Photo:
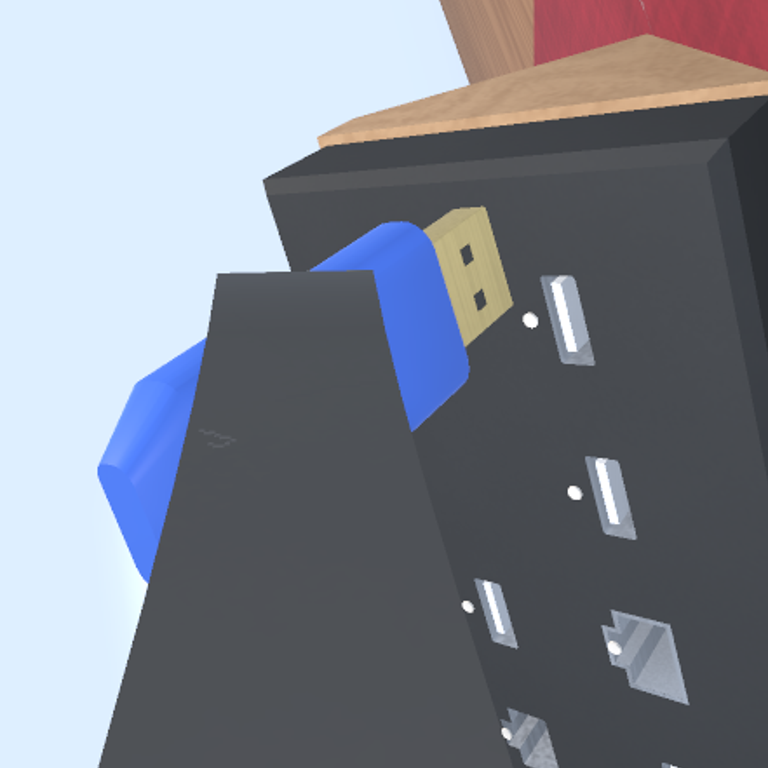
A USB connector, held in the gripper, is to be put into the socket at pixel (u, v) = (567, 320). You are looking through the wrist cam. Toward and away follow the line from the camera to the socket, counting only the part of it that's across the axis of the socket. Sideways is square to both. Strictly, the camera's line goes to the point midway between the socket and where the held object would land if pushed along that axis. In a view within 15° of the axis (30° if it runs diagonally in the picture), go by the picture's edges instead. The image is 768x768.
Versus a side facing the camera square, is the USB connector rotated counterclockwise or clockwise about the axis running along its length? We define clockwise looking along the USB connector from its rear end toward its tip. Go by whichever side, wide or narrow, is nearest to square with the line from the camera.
Clockwise
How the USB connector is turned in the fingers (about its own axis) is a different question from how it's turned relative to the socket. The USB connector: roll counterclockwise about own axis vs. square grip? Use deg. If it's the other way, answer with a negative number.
23
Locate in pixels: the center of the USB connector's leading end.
[483, 256]
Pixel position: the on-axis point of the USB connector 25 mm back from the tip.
[346, 364]
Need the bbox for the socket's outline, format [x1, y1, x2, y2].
[539, 276, 595, 365]
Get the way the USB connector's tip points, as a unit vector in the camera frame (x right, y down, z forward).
[0.61, -0.39, 0.69]
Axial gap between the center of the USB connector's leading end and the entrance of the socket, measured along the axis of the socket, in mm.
13.1 mm
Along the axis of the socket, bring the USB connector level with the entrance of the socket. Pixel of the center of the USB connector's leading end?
[539, 212]
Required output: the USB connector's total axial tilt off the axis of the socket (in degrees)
0
